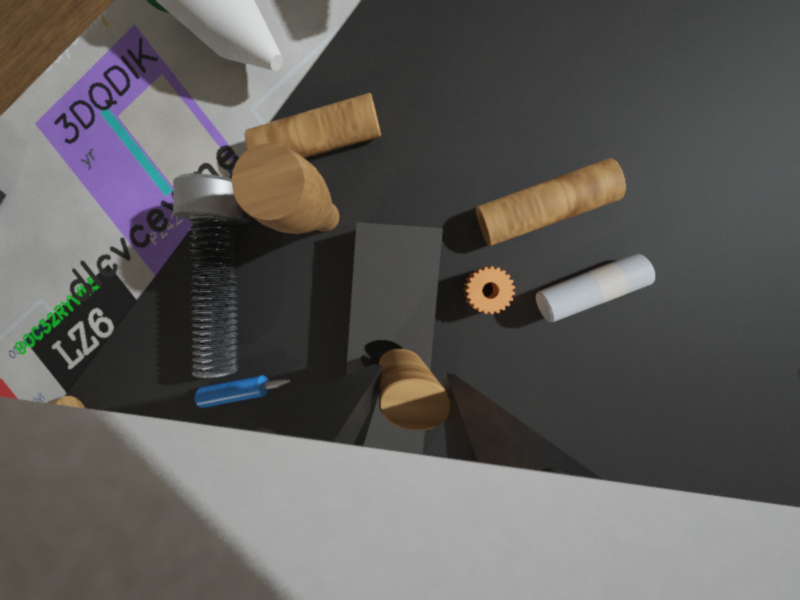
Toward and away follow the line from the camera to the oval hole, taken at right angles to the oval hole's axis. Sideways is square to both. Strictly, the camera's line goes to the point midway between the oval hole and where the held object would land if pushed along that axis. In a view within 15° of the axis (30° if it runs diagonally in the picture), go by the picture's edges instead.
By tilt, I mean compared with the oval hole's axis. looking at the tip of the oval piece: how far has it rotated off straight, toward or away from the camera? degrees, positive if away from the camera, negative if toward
+8°
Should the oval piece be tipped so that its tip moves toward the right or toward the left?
Its tip should move toward the right.
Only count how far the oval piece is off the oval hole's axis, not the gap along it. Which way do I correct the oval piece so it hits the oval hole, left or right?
left
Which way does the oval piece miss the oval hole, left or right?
right
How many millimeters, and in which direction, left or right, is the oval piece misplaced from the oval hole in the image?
8 mm, right
